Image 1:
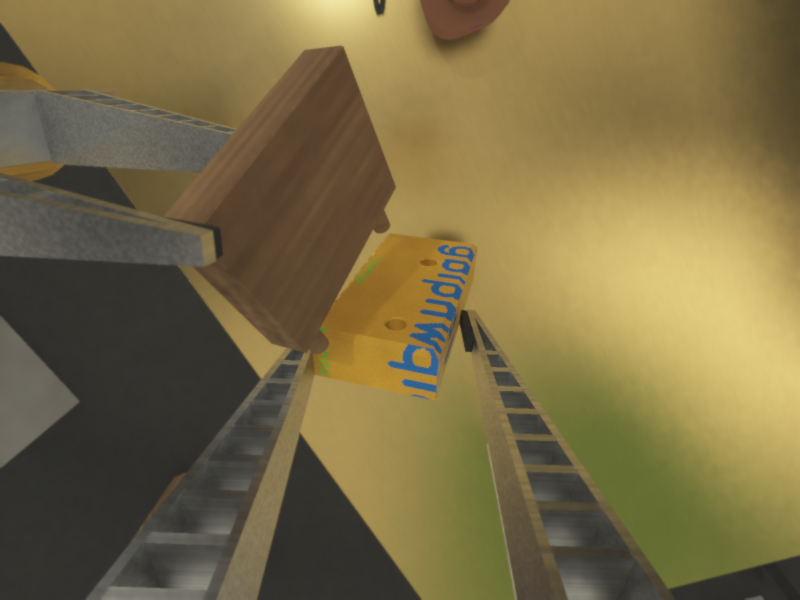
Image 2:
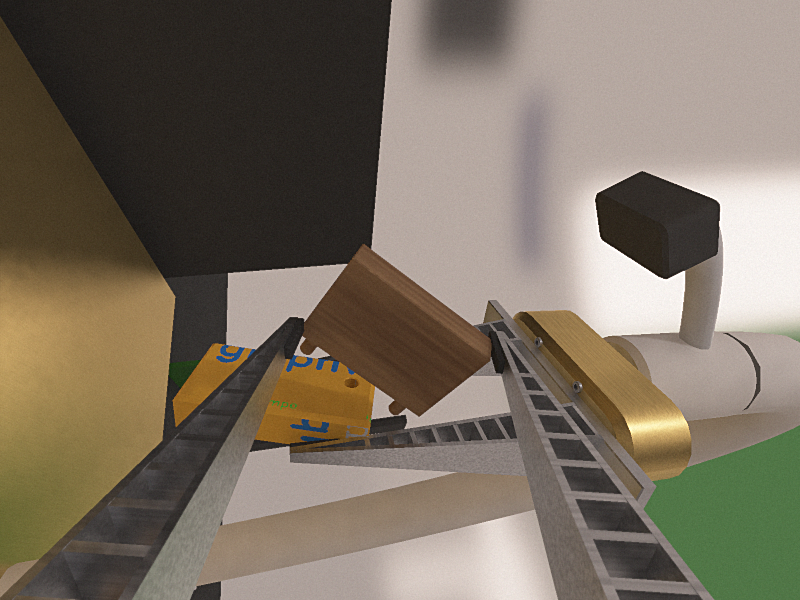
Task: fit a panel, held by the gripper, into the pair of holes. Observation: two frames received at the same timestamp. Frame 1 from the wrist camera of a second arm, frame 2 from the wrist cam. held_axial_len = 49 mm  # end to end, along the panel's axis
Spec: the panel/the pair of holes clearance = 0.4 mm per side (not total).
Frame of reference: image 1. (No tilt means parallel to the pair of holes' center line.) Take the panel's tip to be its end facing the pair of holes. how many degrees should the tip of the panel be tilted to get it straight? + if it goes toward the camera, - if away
+22°

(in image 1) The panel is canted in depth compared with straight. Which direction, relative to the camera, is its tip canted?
Away from the camera

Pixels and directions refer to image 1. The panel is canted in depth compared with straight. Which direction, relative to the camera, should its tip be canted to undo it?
Toward the camera

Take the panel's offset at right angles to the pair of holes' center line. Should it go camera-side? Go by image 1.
No.

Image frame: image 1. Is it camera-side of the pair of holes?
Yes.

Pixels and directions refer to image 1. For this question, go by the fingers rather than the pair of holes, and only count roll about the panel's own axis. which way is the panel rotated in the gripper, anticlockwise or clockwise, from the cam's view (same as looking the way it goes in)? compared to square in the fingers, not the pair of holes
clockwise

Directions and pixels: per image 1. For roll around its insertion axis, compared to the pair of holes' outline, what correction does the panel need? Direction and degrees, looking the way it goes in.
Counterclockwise 9°

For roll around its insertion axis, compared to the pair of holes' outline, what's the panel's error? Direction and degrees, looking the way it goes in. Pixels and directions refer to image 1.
Clockwise 9°

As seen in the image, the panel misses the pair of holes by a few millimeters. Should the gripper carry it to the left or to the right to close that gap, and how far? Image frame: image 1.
To the right, 18 mm

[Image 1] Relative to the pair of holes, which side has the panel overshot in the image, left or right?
Left

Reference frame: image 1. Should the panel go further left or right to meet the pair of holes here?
right

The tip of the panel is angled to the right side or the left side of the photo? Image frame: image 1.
It is angled to the right side.
